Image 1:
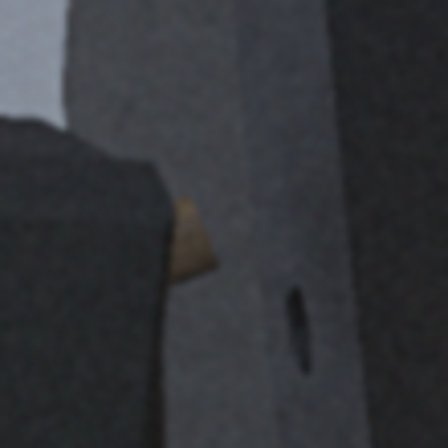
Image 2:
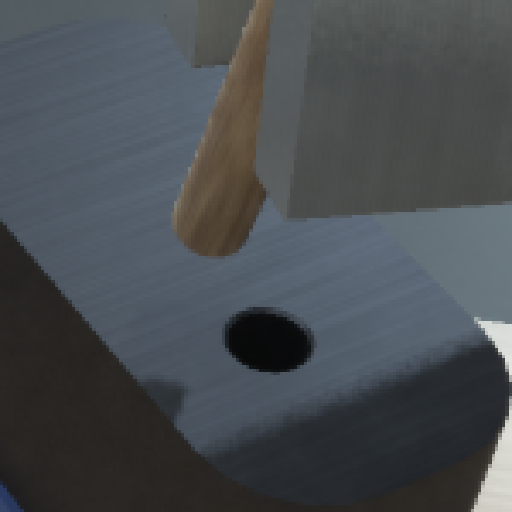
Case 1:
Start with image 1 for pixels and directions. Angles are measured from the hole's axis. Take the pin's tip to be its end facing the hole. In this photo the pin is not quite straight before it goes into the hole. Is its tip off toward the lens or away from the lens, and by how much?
Toward the lens, 6°

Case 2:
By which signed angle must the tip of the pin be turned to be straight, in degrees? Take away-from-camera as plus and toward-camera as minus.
+6°

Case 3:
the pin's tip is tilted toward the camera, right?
yes

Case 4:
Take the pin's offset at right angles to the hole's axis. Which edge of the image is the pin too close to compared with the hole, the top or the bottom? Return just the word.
top

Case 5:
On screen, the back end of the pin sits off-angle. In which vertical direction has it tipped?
Down

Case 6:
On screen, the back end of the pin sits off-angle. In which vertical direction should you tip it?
Up

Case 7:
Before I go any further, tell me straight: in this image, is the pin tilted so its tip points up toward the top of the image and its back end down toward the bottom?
Yes
